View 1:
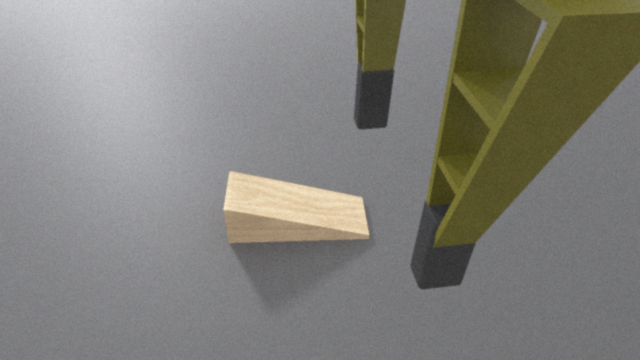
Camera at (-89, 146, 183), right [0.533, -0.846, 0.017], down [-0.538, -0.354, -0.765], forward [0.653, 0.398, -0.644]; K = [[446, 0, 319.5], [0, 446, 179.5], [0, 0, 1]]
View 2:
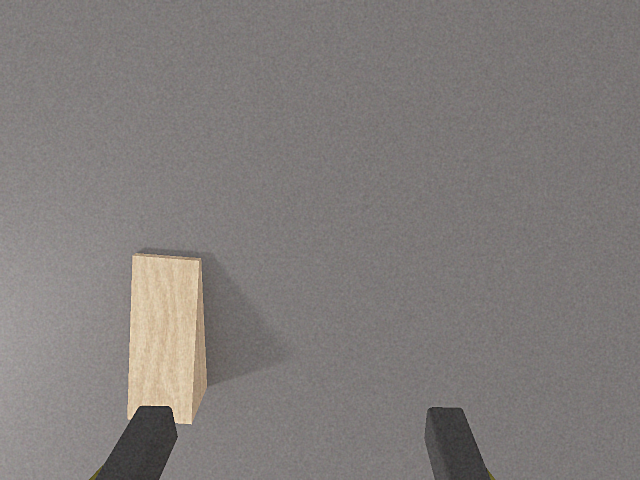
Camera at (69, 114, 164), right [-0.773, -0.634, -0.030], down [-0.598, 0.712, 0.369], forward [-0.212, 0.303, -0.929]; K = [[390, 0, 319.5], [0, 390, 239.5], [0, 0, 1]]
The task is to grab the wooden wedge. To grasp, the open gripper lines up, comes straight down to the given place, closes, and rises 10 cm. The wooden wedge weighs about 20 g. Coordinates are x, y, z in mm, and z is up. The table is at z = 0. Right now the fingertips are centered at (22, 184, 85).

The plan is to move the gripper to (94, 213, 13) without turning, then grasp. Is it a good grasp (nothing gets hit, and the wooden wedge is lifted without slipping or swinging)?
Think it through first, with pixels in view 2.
Open fingertips: (59, 241) and (215, 239)
Their height above the table: 13 mm
Way in: clear.
Between the pads: nothing. They close 41 mm to the side of it.
Answer: No.

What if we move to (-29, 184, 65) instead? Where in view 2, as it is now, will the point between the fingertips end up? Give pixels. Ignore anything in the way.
(421, 451)

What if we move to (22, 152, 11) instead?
(359, 238)

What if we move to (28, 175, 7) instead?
(316, 263)
